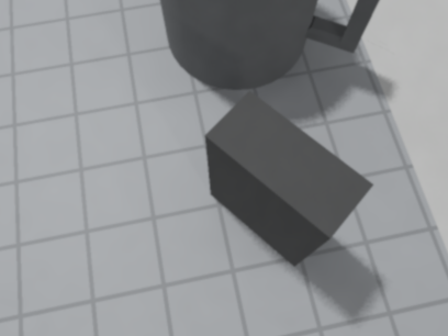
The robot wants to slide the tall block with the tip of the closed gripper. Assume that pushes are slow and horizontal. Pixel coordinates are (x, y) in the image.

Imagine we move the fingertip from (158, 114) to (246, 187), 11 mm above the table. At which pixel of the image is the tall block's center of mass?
(275, 190)

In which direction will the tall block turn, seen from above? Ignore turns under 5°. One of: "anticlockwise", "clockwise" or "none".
none
